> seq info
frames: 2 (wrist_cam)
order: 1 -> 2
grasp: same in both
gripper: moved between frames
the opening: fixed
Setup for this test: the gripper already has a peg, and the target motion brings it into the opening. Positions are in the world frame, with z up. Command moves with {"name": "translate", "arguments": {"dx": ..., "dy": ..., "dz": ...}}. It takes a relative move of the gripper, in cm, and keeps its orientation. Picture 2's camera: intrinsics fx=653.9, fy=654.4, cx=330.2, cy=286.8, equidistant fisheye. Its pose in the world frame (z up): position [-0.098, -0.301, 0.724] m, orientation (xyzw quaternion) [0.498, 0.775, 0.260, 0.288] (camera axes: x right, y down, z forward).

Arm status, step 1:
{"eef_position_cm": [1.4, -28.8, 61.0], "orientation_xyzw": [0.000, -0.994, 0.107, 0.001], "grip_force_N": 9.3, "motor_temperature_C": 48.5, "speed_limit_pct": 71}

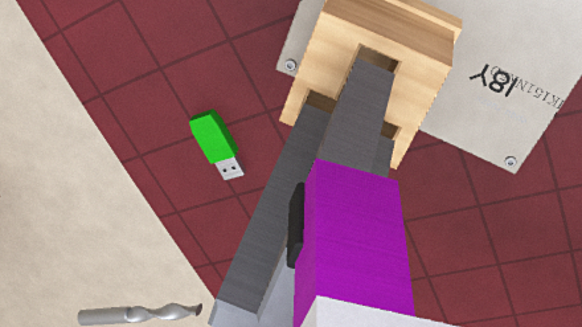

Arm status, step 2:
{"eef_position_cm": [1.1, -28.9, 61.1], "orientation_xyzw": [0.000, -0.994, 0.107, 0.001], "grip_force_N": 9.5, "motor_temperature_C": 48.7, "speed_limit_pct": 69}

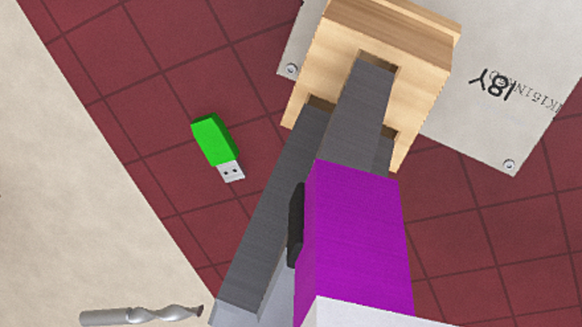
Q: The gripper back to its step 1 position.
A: {"name": "translate", "arguments": {"dx": 0.3, "dy": 0.1, "dz": -0.1}}

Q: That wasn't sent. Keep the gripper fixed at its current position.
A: {"name": "translate", "arguments": {"dx": 0.0, "dy": 0.0, "dz": 0.0}}
